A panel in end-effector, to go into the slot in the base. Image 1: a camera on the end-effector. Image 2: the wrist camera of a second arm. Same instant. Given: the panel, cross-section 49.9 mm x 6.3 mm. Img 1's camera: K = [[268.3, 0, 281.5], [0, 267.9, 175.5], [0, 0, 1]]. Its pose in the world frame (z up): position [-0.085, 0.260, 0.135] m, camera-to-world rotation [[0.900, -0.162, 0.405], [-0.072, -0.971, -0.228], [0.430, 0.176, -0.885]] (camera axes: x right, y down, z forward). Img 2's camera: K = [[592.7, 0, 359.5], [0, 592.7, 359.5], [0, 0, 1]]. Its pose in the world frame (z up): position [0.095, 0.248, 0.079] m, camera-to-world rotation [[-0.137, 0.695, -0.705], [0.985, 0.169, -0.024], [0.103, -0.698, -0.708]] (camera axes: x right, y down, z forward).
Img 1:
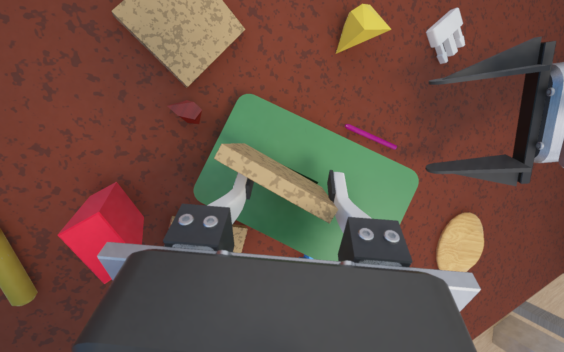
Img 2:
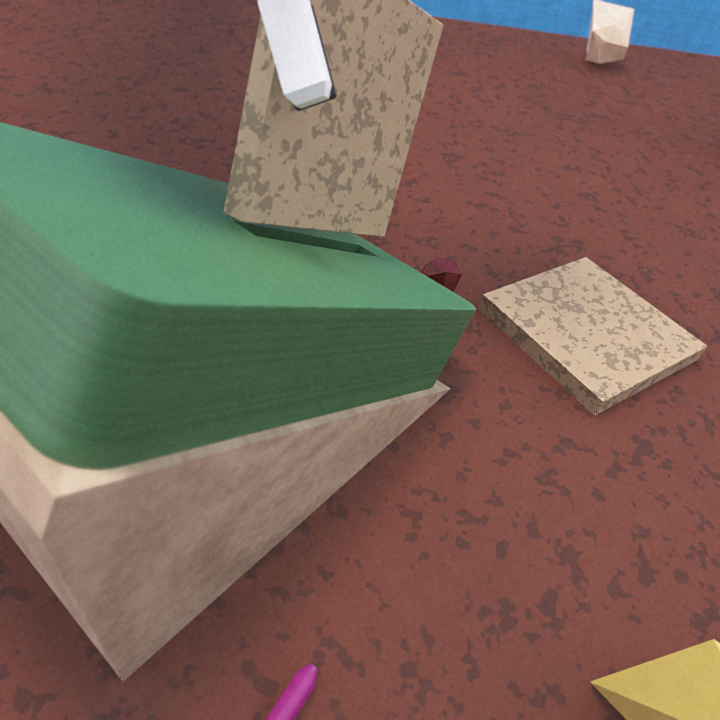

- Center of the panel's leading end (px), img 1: (280, 170)
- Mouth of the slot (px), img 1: (275, 168)
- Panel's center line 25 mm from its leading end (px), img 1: (279, 175)
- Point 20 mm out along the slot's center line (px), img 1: (273, 165)
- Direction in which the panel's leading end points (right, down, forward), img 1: [0.03, -0.12, 0.99]
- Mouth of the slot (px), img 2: (315, 241)
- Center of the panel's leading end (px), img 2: (314, 226)
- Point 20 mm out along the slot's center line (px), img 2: (350, 162)
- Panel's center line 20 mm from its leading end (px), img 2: (335, 139)
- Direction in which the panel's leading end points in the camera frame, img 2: [-0.26, 0.91, 0.32]
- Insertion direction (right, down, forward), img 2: [-0.42, 0.85, 0.32]
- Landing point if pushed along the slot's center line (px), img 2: (308, 240)
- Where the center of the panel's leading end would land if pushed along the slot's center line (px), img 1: (280, 170)

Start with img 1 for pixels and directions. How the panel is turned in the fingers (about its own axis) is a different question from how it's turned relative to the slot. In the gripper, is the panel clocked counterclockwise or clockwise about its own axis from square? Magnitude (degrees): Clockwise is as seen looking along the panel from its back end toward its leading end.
Clockwise, 25.6°

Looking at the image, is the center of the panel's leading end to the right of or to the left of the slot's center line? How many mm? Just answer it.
Right, 3.1 mm

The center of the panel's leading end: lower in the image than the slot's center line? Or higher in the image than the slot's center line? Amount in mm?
Lower, 1.3 mm

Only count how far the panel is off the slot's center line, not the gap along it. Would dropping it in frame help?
No

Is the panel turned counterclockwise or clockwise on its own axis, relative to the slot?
Clockwise

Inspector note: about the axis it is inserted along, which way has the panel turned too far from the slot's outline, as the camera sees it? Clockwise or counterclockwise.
clockwise

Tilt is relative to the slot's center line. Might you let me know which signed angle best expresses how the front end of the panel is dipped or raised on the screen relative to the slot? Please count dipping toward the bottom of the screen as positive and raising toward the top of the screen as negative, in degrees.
-10.0°

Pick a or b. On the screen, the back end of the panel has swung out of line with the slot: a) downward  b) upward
a

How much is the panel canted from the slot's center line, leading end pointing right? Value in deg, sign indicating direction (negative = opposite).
0.1
